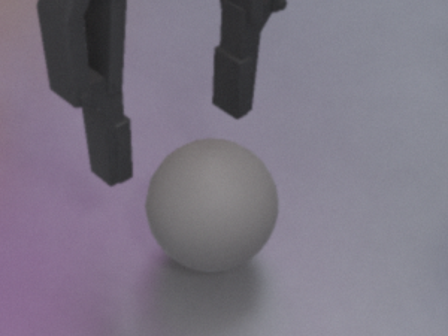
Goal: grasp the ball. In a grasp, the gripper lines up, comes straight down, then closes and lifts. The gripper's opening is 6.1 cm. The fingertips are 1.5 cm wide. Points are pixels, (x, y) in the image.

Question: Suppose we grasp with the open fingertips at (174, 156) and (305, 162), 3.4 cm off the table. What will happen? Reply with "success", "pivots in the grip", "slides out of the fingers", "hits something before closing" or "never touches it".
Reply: hits something before closing
